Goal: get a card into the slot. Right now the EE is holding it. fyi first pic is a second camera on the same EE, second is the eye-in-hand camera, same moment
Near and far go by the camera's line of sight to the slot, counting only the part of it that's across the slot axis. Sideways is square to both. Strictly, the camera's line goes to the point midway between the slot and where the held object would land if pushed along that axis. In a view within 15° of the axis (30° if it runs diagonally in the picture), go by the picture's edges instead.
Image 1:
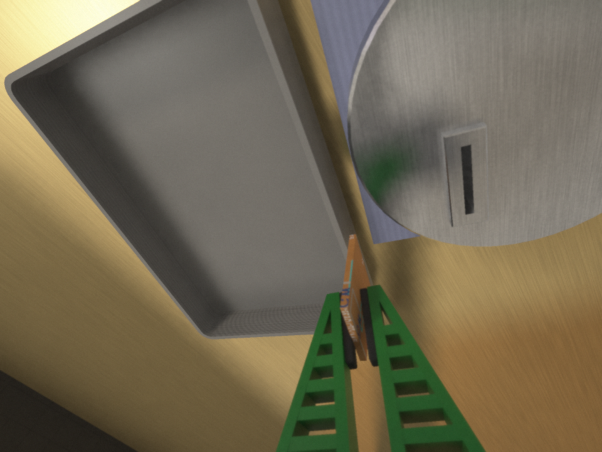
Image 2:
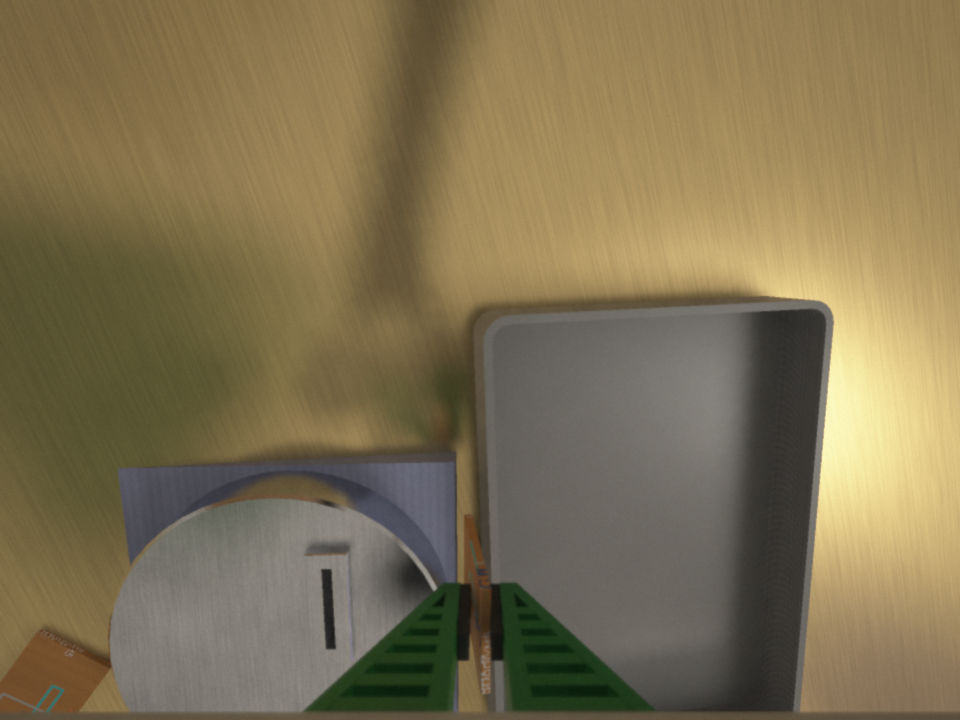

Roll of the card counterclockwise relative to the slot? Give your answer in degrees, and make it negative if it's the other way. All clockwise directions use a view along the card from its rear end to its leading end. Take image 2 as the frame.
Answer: 0

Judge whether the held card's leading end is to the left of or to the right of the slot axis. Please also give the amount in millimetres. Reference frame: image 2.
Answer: 34 mm right

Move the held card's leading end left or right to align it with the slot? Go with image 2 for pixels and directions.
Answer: Left

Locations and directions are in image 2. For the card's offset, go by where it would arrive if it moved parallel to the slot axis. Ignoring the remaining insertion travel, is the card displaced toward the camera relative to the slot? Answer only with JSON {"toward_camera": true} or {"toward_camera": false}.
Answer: {"toward_camera": true}
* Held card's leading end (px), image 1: (360, 260)
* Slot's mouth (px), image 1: (467, 181)
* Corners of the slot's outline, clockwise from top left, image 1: (460, 146), (471, 144), (474, 213), (465, 214)
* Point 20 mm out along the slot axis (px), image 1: (489, 217)
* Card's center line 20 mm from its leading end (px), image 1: (356, 303)
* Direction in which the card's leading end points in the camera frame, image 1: [0.20, -0.59, 0.78]
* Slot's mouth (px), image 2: (328, 609)
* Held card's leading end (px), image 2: (467, 556)
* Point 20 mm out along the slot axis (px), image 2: (309, 663)
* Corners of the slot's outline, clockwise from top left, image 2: (321, 569), (331, 568), (336, 649), (325, 649)
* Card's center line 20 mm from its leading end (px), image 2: (478, 605)
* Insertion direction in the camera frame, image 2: [-0.05, -0.18, 0.98]
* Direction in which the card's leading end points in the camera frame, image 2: [-0.13, -0.18, 0.97]
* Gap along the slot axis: 7 mm
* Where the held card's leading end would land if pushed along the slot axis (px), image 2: (467, 543)
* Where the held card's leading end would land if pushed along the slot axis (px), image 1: (360, 248)
